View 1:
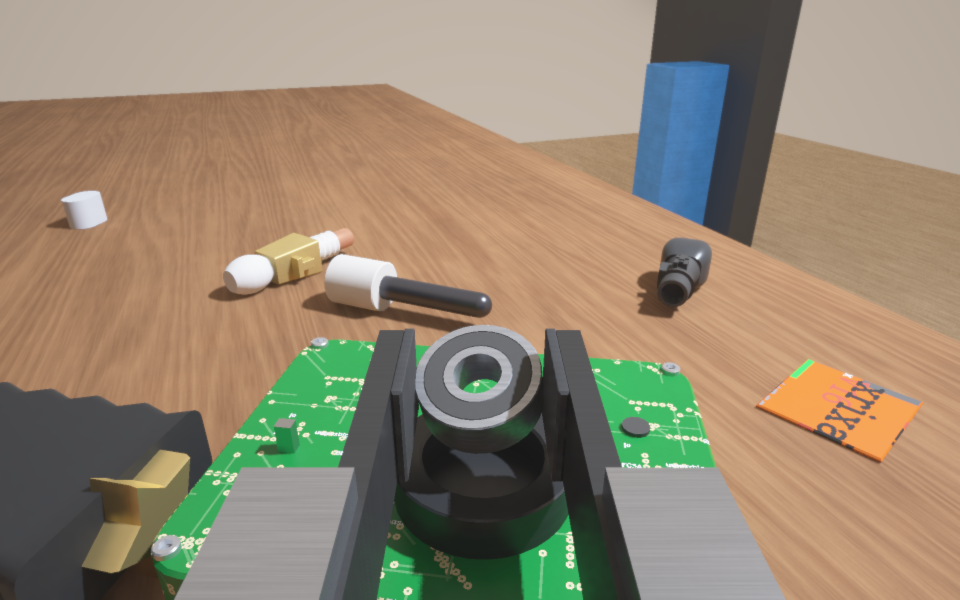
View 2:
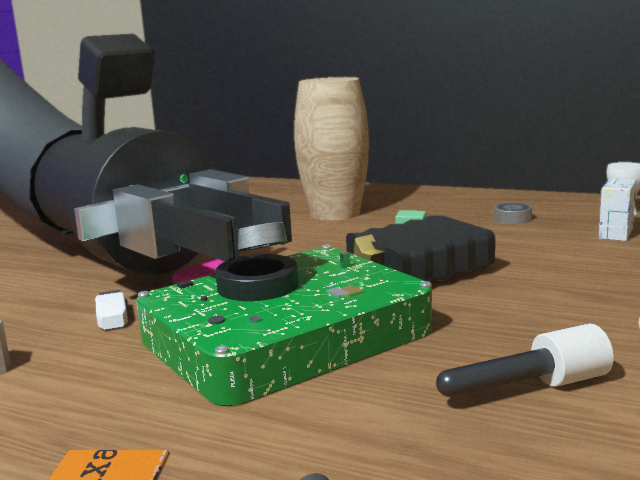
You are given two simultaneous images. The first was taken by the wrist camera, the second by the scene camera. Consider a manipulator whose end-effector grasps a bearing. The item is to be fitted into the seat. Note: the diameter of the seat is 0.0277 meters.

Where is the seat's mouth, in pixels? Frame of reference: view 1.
(483, 450)
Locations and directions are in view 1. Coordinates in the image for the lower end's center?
(482, 398)
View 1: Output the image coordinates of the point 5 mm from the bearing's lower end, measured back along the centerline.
(479, 385)
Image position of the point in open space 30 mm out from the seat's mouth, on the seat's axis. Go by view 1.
(483, 334)
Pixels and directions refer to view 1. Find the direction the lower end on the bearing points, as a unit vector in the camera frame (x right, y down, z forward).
[0.12, 0.68, 0.72]
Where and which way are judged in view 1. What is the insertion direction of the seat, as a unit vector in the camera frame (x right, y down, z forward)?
[0.00, 0.90, 0.44]
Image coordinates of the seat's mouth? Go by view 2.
(256, 266)
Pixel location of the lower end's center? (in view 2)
(260, 246)
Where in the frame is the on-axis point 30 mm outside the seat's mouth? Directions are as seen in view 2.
(251, 208)
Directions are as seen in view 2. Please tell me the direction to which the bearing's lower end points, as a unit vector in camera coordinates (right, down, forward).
[0.19, 0.98, -0.06]
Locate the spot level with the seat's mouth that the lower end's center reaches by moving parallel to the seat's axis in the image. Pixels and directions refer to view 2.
(261, 268)
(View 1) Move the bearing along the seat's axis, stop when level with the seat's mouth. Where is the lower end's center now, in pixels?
(482, 438)
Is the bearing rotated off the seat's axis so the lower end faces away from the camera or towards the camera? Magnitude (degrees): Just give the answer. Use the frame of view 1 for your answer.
Away, 20°
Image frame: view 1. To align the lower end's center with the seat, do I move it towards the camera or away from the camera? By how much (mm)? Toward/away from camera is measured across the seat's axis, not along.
Towards, 4.3 mm
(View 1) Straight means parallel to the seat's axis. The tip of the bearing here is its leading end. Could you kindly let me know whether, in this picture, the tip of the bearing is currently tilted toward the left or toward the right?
The tip is tilted toward the right.
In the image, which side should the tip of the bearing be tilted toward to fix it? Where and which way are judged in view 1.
Left
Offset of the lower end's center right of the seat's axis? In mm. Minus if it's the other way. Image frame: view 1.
-0.2
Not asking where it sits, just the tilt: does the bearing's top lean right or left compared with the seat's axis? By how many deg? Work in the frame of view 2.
Left, 6°
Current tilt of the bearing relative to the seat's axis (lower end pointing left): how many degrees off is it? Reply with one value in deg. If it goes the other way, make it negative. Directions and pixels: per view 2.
-6
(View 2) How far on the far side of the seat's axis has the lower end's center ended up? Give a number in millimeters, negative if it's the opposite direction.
-3.3
